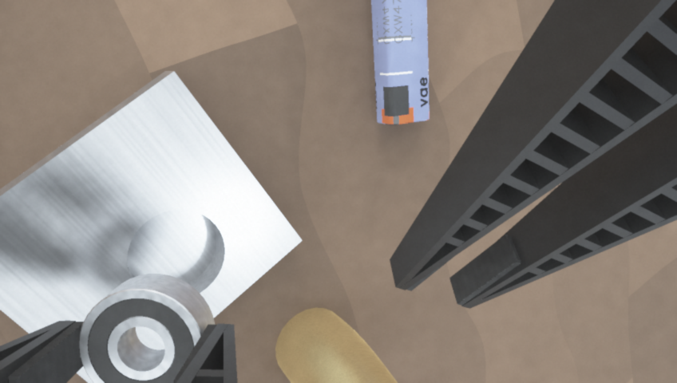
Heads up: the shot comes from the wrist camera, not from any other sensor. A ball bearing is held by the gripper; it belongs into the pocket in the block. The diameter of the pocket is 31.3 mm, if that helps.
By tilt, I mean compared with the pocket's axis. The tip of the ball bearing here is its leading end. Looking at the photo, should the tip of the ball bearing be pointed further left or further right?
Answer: It should be pointed further left.
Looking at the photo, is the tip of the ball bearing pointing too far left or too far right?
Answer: It's pointing too far right.
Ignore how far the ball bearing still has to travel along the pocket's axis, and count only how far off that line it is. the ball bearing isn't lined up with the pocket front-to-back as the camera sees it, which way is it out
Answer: back, away from the camera
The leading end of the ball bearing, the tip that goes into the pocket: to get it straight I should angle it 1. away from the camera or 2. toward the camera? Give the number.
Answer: 2
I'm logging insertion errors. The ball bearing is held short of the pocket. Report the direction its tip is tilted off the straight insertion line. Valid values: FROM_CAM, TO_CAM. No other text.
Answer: FROM_CAM
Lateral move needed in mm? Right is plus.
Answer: 14.3 mm
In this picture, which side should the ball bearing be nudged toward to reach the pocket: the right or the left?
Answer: It should be nudged toward the right.
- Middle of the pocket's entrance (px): x=178, y=255
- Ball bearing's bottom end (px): x=157, y=329
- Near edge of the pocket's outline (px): x=157, y=214
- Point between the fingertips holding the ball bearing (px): x=147, y=342
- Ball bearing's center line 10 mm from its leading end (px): x=143, y=345
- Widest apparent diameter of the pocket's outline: 100 px
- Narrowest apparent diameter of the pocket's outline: 89 px
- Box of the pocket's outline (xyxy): [127, 209, 225, 300]
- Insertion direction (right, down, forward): [-0.46, -0.20, 0.87]
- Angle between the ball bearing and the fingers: 0°
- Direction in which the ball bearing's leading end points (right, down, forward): [0.00, -0.16, 0.99]
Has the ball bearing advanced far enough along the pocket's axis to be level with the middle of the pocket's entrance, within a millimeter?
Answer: No
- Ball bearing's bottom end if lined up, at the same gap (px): x=202, y=293
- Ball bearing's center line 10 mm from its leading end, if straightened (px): x=164, y=345
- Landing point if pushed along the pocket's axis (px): x=140, y=284
